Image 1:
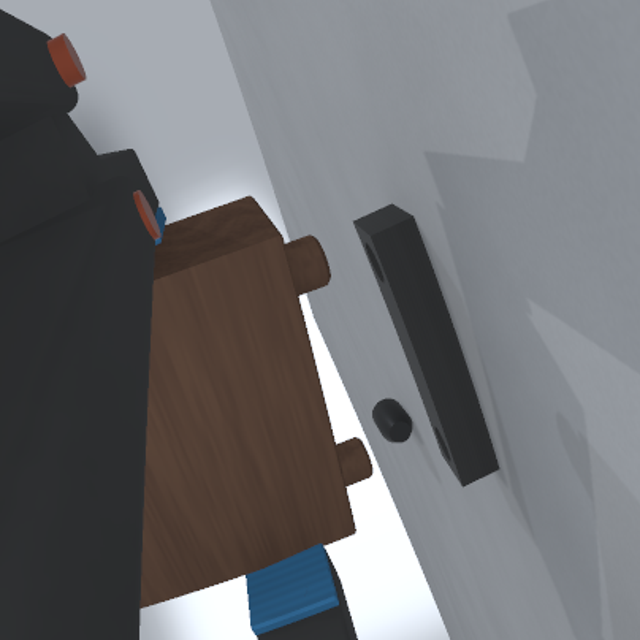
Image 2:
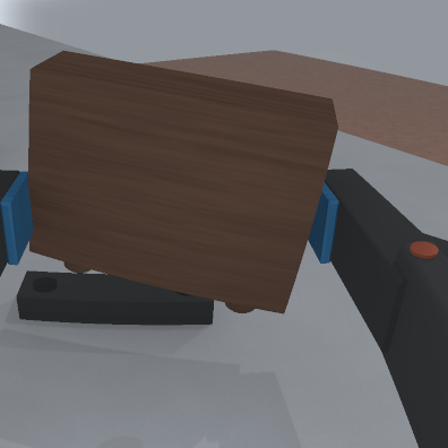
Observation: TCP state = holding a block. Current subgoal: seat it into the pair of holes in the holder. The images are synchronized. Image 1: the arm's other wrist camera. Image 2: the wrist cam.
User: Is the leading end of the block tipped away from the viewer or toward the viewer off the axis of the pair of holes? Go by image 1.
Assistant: Away
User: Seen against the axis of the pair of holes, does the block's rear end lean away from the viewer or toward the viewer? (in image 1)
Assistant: Toward
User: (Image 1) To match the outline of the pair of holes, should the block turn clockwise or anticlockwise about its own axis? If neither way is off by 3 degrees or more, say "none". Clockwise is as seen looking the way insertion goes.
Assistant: Anticlockwise
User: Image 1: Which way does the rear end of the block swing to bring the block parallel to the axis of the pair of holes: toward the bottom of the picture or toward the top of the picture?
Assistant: Down
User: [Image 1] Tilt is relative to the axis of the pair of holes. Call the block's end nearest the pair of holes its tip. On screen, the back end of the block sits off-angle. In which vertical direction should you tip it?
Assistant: Down
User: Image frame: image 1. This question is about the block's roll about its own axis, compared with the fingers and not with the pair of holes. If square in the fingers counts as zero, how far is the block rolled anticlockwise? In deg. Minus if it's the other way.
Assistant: -14
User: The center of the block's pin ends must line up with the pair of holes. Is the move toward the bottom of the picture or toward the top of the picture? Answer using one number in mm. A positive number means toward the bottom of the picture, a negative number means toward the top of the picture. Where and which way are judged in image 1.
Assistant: +3.3
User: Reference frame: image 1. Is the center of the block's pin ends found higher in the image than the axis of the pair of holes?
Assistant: Yes
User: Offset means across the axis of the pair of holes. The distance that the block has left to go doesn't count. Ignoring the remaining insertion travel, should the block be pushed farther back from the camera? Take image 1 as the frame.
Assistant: Yes.
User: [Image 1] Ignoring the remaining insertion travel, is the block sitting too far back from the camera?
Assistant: No.
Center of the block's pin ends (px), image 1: [347, 367]
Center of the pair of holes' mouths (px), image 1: [411, 358]
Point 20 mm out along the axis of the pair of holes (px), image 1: [313, 403]
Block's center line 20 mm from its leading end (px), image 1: [227, 412]
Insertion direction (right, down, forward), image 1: [0.91, -0.41, -0.09]
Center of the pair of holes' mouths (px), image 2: [115, 287]
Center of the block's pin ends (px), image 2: [157, 285]
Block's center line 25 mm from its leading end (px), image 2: [169, 198]
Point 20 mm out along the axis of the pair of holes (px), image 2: [112, 225]
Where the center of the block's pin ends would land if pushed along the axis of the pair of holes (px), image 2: [157, 325]
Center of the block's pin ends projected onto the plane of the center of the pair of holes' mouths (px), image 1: [418, 334]
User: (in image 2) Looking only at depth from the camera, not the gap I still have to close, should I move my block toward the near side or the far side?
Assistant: Toward the far side.
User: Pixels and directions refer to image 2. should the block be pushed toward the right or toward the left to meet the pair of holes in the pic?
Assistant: toward the left
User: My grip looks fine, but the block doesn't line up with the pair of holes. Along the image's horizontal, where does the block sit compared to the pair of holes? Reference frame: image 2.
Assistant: To the right of it.
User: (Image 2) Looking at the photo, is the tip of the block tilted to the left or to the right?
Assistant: To the left.
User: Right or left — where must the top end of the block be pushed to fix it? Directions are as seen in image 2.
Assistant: It must be pushed to the left.
